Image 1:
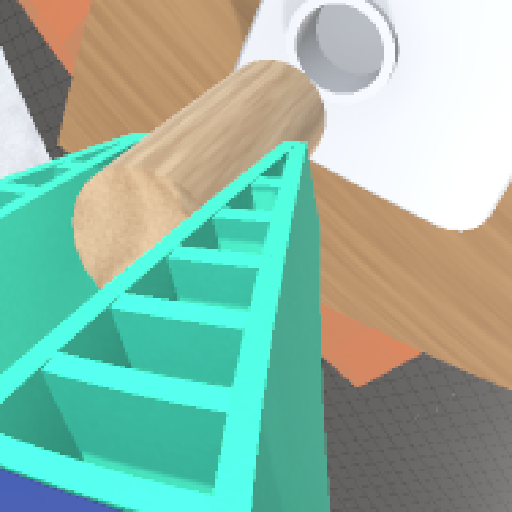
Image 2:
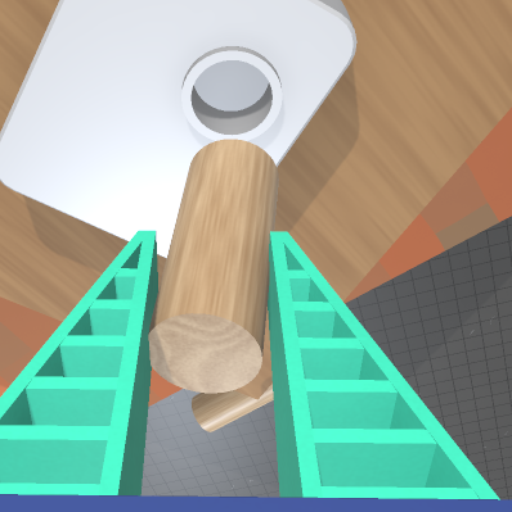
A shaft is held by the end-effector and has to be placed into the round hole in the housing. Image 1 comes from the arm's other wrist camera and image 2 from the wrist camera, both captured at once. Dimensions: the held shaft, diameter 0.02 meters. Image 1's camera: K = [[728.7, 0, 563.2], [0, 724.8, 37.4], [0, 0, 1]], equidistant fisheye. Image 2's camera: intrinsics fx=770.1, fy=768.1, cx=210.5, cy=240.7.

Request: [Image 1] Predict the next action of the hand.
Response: Swing the shaft's back end 6 degrees left and 4 degrees toward the bottom of the picture, pivoting on its tip. Then slide it straight in.

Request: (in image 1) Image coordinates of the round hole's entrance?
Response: (338, 49)

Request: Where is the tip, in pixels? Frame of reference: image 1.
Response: (271, 114)

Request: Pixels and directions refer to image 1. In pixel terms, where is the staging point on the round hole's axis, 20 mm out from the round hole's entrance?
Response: (309, 77)

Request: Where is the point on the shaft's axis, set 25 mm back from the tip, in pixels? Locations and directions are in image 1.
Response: (224, 164)

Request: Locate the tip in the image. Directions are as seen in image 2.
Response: (233, 177)

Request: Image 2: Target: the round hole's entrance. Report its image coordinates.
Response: (231, 98)

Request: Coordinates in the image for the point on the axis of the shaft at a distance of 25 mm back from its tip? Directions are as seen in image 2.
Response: (221, 250)

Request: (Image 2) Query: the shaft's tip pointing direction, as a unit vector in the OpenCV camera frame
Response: [0.12, -0.64, 0.76]

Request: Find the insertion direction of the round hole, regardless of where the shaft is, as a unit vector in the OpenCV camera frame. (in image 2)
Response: [0.01, -0.58, 0.81]

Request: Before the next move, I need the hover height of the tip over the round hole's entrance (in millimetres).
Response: 40.5

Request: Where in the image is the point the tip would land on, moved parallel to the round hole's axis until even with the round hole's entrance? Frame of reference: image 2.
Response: (231, 98)

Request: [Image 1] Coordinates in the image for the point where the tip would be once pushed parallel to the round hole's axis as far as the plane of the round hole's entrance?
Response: (339, 49)
